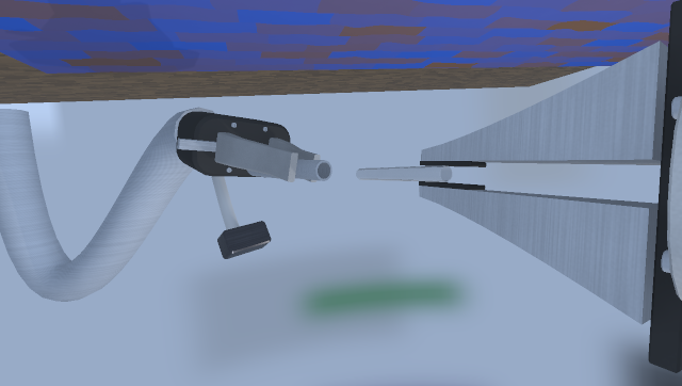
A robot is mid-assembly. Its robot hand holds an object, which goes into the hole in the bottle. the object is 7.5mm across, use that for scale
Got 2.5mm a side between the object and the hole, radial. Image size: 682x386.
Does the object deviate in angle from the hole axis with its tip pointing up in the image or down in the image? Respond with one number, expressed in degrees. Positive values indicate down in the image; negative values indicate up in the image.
+2

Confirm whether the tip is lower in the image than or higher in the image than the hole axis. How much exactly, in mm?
0.9 mm lower

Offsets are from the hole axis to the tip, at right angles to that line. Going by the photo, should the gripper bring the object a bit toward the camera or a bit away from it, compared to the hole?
A bit away from the camera, 7.5 mm.

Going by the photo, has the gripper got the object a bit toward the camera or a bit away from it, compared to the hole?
A bit toward the camera, 7.5 mm.

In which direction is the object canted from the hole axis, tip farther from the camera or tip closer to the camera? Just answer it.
farther

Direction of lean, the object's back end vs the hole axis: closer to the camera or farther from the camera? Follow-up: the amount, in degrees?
16° closer
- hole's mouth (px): (324, 170)
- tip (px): (361, 174)
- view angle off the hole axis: 39°
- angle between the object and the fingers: 7°
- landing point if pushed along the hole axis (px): (316, 171)
